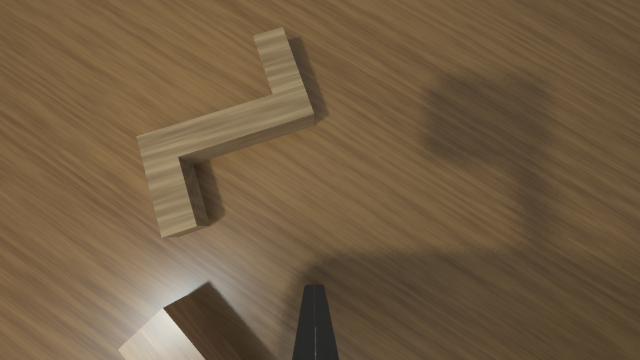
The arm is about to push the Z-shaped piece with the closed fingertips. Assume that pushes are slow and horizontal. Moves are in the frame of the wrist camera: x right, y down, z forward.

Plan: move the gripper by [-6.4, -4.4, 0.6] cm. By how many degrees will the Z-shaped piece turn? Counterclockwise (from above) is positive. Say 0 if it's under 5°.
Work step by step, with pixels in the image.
The push goes from [314, 288] to [184, 193].
In the image, it goes mostly left.
The center of mass is at [231, 130].
The push's line passes below the center of mass.
Pushing left, below the center of mass, turns it clockwise.
Answer: -16
